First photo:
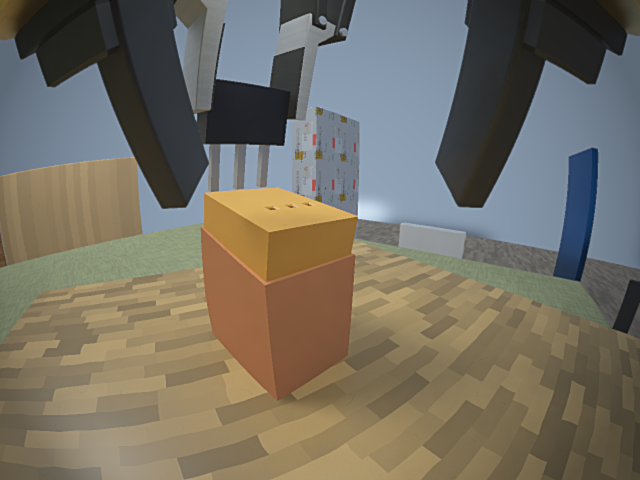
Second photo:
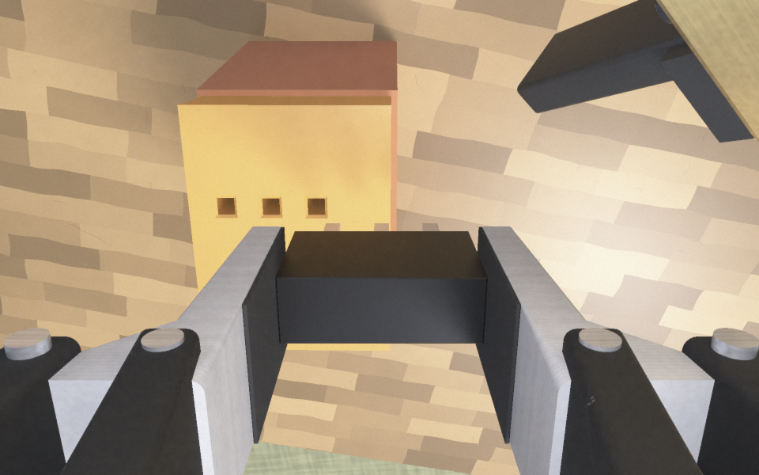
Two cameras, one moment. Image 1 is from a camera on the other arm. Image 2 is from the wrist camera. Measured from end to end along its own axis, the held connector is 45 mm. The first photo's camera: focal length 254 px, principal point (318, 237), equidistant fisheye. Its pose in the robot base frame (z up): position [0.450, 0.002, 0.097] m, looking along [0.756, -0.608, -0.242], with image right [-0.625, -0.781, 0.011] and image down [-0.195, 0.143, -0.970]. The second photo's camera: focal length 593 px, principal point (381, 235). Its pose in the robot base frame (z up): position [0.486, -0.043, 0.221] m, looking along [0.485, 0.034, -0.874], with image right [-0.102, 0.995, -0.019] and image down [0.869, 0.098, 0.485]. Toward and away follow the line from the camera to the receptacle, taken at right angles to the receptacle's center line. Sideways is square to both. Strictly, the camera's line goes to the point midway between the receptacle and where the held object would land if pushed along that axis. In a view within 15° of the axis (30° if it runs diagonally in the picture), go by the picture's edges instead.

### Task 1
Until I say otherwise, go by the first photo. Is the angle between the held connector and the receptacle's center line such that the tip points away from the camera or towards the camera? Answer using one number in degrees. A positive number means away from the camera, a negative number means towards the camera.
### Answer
+1
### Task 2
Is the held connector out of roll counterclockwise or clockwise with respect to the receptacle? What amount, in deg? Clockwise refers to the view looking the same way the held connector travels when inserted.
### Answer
0°
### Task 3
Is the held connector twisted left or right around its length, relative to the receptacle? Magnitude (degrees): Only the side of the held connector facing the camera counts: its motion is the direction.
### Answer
0°
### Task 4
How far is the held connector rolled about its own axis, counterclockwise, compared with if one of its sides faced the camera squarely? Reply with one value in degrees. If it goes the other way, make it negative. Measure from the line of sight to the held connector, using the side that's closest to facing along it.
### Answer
+27
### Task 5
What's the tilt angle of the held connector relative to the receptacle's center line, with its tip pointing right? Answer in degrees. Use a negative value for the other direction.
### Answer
+1
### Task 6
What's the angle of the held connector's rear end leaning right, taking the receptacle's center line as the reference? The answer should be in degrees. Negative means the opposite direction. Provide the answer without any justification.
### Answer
-1
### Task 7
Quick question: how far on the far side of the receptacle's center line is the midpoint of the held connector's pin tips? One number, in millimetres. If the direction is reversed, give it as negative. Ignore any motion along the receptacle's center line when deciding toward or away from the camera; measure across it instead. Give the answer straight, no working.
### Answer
-14.3
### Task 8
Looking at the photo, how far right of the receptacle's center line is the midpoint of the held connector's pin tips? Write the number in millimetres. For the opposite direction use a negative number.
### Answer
-25.9
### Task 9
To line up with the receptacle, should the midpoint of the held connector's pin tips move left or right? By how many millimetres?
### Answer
right, 25.9 mm
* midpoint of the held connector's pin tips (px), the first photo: (238, 188)
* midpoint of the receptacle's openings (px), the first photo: (291, 205)
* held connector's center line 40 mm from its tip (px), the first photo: (245, 97)
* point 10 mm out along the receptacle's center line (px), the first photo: (293, 186)
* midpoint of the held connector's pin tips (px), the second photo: (381, 230)
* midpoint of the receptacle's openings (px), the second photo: (270, 207)
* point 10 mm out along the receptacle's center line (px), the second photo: (262, 218)
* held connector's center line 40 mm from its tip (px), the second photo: (381, 299)
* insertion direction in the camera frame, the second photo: [0.02, -0.33, 0.94]
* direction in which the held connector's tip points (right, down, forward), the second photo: [0.00, -0.33, 0.94]
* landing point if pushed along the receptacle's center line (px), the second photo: (382, 217)
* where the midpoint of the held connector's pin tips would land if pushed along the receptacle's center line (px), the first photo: (237, 210)
